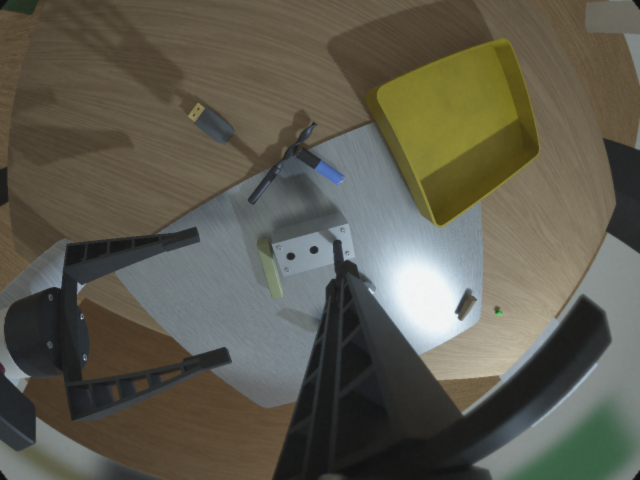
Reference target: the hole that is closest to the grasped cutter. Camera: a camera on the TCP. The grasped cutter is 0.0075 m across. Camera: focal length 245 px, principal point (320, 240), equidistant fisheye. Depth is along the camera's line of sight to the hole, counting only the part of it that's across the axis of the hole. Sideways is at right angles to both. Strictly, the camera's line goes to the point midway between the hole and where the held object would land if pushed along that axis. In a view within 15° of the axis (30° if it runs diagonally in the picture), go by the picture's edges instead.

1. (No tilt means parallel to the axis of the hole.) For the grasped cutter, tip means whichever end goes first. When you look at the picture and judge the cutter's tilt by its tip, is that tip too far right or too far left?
The tip is too far right.
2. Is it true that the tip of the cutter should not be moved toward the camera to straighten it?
No
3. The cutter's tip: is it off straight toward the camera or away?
Away, by 10°.
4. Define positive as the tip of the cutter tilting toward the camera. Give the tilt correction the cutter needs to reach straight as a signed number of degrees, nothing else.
10
